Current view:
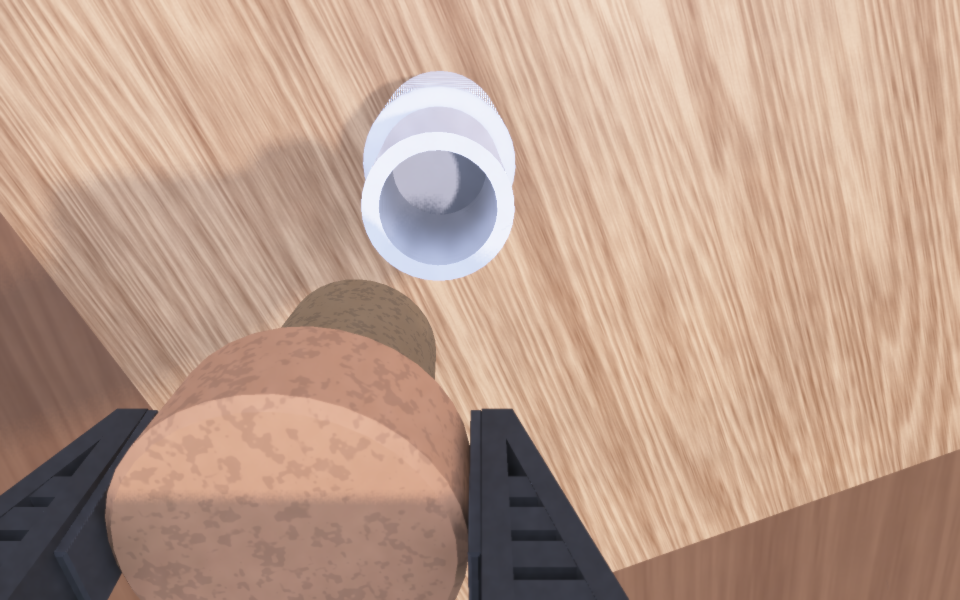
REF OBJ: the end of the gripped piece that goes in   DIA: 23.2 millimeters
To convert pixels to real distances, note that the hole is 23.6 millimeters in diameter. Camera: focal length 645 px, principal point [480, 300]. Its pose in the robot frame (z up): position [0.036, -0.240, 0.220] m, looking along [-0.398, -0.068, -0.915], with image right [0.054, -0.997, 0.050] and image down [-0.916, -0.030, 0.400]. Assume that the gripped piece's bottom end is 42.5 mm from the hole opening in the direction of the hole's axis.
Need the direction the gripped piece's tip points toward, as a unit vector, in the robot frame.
[0.01, -0.05, -1.00]
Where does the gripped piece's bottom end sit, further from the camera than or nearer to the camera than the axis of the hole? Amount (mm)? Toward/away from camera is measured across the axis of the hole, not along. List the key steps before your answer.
Tip at [361, 348], hole at [438, 209]
Gap along the axis ≈ 42.5 mm
Pushed straight in, it lands at [385, 250]
Its miss has a component of 48.9 px further from the camera
Scale that way ≈ 4.75 px/mm
Offset = 48.9 / 4.75 = 10.3 mm
Answer: Further, 10.3 mm
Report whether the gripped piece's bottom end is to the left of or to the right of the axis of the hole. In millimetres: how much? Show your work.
Tip at [361, 348], hole at [438, 209]
Gap along the axis ≈ 42.5 mm
Pushed straight in, it lands at [385, 250]
Its miss has a component of 45.7 px to the left
Scale that way ≈ 5.0 px/mm
Offset = 45.7 / 5.0 = 9.1 mm
Answer: Left, 9.1 mm
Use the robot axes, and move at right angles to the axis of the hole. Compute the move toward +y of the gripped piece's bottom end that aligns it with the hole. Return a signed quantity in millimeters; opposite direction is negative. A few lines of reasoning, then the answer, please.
Move to the right ≈ 9.1 mm, along [-0.13, -0.99, 0.00]
Move further from the camera ≈ -10.3 mm, along [-0.99, 0.13, 0.00]
y: 9.1 × -0.99 + -10.3 × 0.13 = -10.3 mm
Answer: -10.3
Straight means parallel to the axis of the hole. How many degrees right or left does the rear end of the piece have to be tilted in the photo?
3° right.
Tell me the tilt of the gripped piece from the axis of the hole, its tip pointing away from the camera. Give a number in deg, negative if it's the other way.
-1
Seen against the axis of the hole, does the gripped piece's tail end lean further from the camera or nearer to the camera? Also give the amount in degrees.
Further, 1°
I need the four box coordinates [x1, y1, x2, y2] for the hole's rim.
[378, 150, 497, 265]
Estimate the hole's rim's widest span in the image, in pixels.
118 px
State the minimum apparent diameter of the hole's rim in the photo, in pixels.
114 px
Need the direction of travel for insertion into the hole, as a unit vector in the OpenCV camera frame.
[-0.05, -0.40, 0.92]
